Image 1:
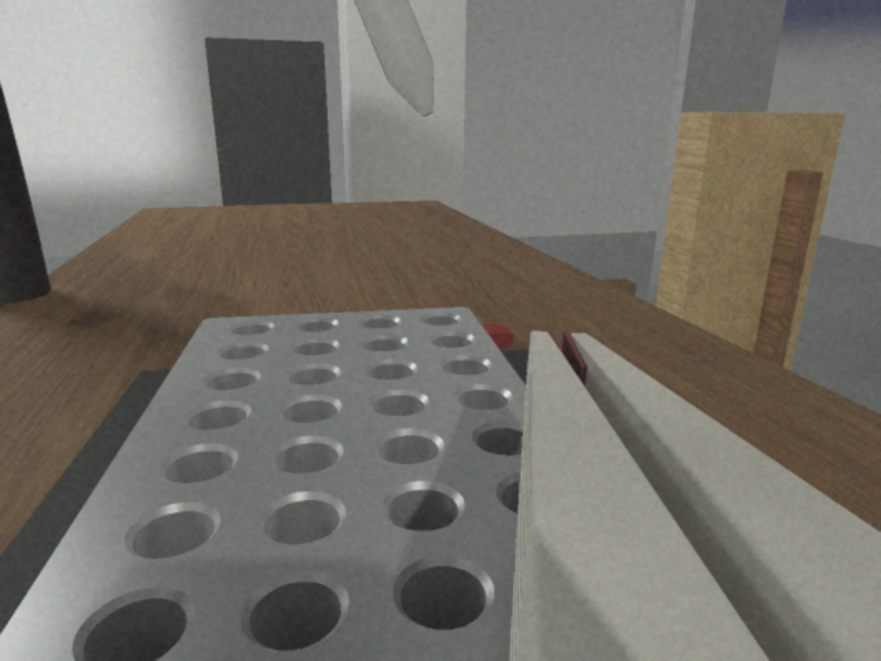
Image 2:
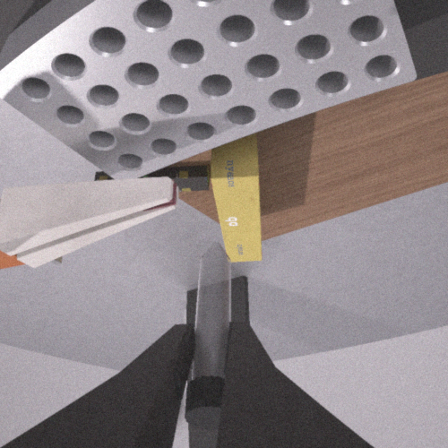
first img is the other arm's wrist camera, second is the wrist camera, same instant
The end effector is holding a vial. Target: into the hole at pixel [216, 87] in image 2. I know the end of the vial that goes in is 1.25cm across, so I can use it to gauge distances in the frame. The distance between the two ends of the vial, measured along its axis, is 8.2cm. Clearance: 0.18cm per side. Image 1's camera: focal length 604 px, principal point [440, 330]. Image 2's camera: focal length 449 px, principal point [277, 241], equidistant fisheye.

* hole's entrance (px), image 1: [398, 402]
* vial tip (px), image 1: [428, 114]
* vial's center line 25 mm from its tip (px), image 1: [388, 18]
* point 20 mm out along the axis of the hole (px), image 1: [397, 341]
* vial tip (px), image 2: [216, 244]
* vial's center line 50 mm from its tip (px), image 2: [212, 337]
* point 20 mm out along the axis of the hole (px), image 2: [215, 116]
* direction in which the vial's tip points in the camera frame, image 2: [-0.07, -0.63, 0.77]
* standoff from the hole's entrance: 83.6 mm
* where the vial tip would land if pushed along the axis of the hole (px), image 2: [217, 100]
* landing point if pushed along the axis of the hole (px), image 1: [428, 406]
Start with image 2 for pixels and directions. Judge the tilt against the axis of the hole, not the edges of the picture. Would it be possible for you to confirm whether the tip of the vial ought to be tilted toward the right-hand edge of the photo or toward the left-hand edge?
It ought to be tilted toward the left-hand edge.
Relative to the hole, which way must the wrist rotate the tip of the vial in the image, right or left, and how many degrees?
Left, 2 degrees
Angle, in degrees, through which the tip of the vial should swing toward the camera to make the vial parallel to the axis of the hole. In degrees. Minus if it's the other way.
25
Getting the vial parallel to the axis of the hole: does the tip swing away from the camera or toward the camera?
toward
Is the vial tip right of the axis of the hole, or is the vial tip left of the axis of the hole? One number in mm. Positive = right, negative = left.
0.6
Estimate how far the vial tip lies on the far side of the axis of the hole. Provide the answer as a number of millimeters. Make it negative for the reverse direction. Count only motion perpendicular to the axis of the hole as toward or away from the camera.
9.7
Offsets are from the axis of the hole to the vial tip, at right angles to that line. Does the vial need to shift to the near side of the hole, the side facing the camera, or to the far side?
near
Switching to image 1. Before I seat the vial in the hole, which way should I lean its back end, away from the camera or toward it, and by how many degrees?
Toward the camera, by 9 degrees.
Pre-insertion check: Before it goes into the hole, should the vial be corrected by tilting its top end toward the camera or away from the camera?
Its top end should be tilted 9° toward the camera.
